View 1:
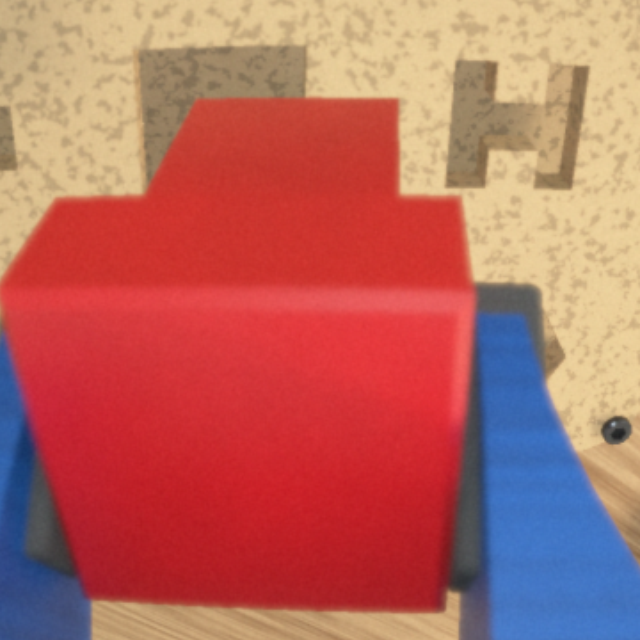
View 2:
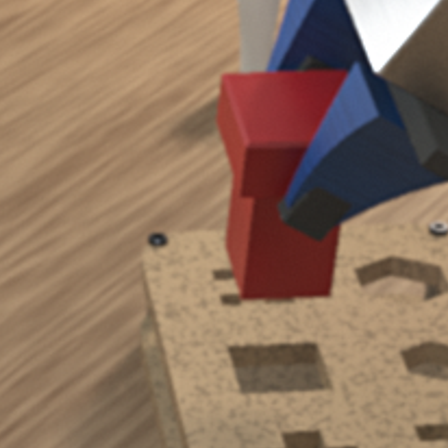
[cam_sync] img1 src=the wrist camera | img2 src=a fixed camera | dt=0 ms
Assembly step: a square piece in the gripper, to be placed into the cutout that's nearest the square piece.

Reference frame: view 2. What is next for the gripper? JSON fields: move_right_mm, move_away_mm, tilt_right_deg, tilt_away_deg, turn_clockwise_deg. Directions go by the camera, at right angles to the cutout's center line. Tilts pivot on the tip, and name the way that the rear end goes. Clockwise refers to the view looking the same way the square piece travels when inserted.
{"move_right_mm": 2.1, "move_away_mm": -9.7, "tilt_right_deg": -3, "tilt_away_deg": 8, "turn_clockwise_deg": 2}
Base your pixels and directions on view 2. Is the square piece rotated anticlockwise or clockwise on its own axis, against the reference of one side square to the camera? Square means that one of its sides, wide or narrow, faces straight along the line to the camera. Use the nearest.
Anticlockwise
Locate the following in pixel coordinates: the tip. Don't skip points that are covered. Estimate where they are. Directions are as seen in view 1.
(300, 184)
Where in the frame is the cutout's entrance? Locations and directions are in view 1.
(221, 127)
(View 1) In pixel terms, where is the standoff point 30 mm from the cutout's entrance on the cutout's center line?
(215, 218)
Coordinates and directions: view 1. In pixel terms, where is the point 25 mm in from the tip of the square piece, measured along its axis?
(277, 294)
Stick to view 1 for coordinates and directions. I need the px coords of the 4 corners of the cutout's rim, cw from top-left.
(132, 49), (306, 44), (304, 201), (143, 206)
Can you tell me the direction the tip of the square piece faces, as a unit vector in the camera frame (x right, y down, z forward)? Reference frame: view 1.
[0.02, -0.62, 0.79]
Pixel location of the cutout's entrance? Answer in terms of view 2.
(279, 367)
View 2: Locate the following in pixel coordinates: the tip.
(276, 274)
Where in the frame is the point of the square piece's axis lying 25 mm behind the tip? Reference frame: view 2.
(287, 193)
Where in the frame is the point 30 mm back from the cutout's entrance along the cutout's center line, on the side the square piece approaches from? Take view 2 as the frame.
(285, 263)
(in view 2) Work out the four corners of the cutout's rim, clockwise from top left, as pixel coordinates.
(226, 346), (317, 342), (334, 390), (241, 394)
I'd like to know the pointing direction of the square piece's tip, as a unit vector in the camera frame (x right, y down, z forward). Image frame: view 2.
[-0.09, 0.80, 0.59]
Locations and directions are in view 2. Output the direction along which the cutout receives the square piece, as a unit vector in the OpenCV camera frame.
[-0.04, 0.88, 0.48]
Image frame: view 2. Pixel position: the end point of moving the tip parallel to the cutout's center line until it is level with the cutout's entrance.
(272, 347)
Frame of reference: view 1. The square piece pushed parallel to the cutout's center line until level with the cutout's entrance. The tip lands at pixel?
(292, 124)
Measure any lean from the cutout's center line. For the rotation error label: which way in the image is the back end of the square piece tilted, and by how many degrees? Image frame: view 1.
Left, 8.2°
